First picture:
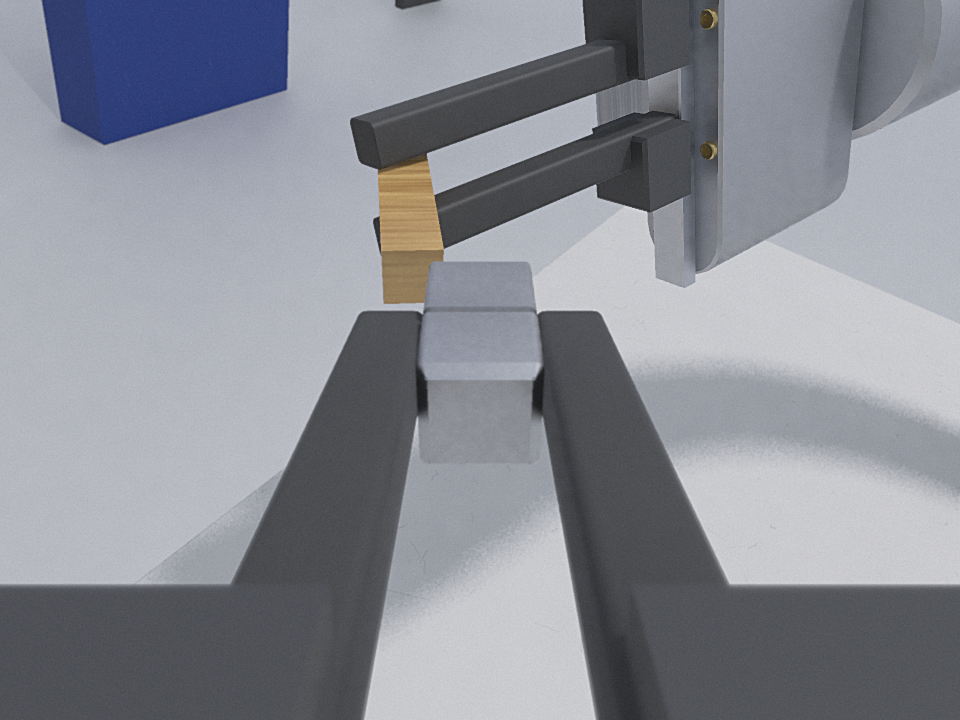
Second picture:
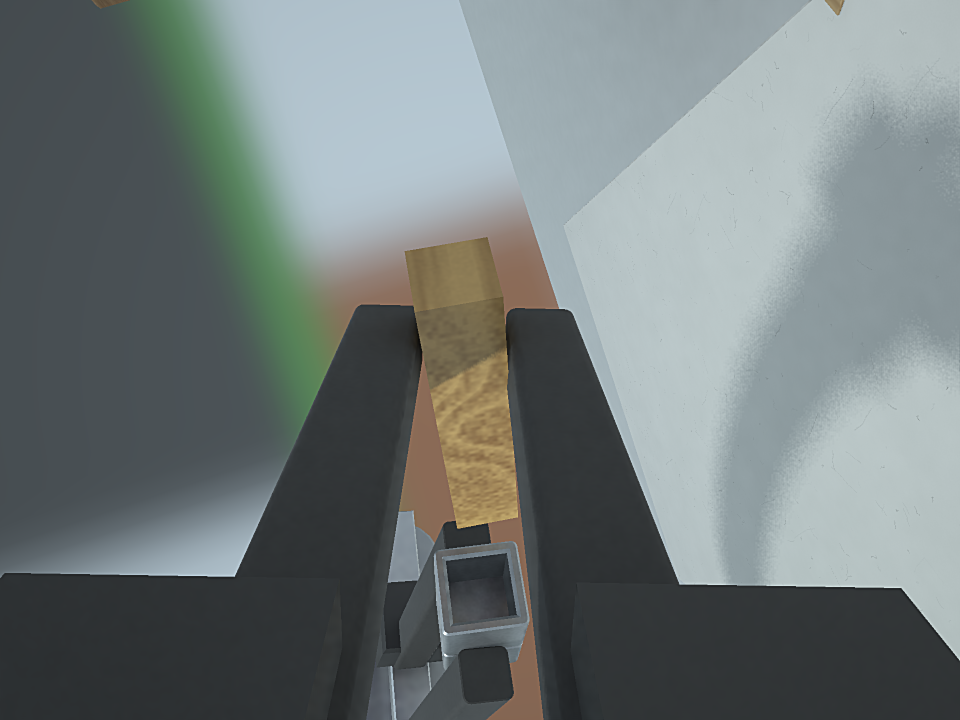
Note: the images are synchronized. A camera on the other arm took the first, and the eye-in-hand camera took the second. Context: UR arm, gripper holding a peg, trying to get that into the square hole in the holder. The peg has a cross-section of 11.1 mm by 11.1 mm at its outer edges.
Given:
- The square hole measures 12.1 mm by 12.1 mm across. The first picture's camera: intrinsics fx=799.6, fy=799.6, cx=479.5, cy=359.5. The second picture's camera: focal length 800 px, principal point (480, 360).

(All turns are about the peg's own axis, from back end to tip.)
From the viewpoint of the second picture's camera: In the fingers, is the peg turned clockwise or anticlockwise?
anticlockwise
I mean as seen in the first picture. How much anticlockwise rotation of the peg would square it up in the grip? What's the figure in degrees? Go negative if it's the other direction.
10
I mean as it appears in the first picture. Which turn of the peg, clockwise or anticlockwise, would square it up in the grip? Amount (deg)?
anticlockwise, 10 degrees
